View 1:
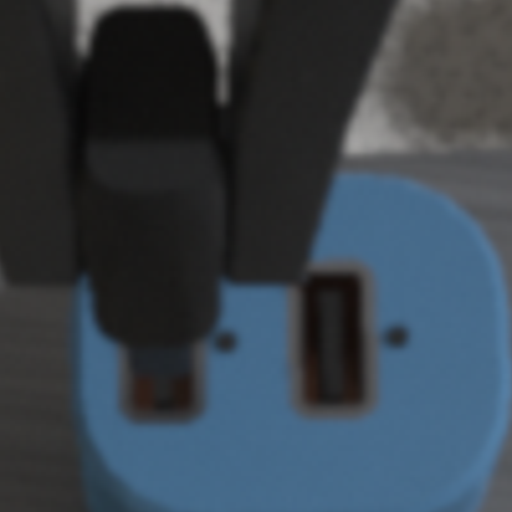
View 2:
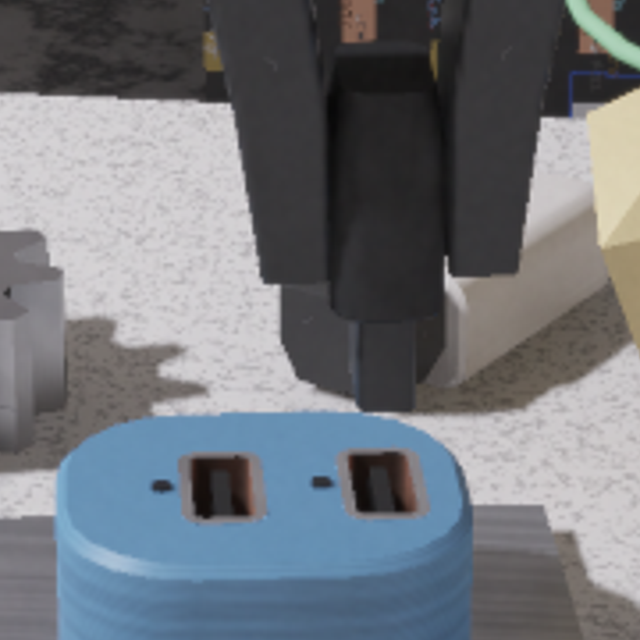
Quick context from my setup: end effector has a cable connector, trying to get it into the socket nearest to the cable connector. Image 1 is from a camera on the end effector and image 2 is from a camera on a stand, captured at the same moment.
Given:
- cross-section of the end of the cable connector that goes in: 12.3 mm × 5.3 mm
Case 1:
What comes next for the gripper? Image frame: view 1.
Move the cable connector 1.1 mm to the far side. Then slide it straight in.

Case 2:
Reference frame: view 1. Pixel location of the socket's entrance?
(161, 344)

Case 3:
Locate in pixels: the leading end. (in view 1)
(159, 306)

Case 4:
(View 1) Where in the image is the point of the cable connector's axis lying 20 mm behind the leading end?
(153, 180)

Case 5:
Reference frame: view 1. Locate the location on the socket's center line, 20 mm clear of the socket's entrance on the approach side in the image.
(155, 230)

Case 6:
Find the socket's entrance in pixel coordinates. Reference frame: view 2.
(382, 483)

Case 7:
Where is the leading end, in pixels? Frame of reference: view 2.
(381, 384)

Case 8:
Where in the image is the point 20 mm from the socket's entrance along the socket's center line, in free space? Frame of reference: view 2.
(384, 284)

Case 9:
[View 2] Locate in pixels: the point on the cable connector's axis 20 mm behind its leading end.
(383, 182)

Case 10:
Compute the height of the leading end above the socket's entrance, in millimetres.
9.5 mm

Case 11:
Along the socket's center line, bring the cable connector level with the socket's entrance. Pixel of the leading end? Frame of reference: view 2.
(380, 477)

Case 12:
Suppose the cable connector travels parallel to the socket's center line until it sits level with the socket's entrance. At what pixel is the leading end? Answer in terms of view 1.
(162, 356)
